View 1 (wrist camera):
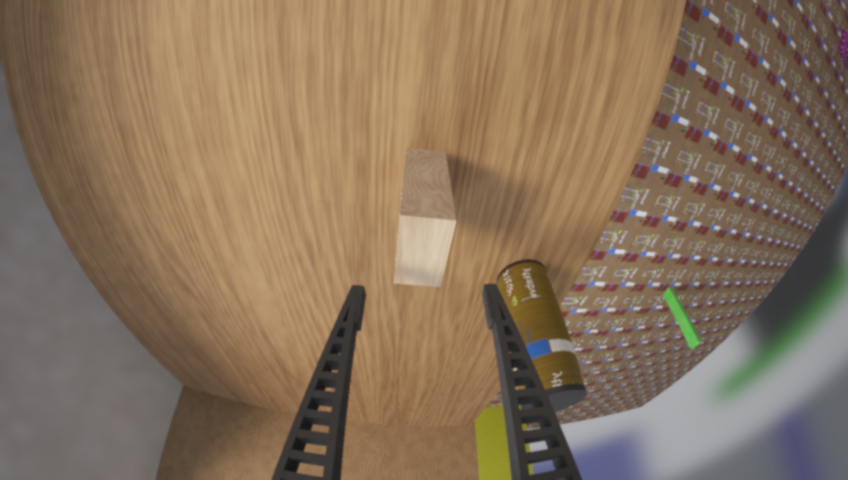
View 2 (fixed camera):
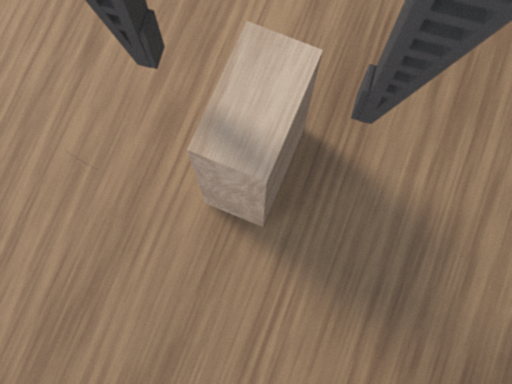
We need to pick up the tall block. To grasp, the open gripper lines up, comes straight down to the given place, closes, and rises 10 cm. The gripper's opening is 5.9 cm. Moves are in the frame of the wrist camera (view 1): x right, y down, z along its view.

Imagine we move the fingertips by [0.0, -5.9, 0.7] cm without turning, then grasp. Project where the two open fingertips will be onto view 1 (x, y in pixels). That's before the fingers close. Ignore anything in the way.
[367, 176] and [478, 175]

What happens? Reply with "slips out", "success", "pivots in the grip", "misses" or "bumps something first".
misses
